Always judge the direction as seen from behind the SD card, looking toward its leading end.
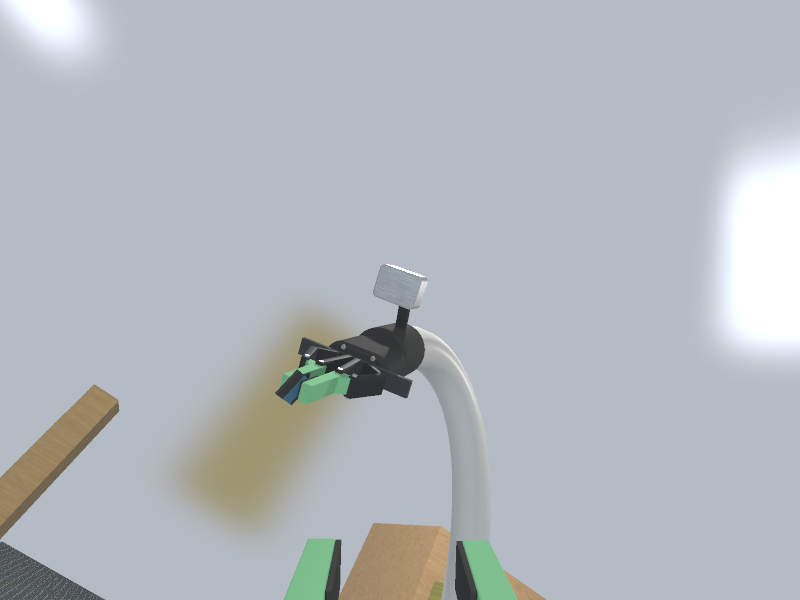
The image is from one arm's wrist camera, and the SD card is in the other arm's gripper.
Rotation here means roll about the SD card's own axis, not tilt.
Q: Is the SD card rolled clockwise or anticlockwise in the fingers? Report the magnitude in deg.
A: 16° anticlockwise
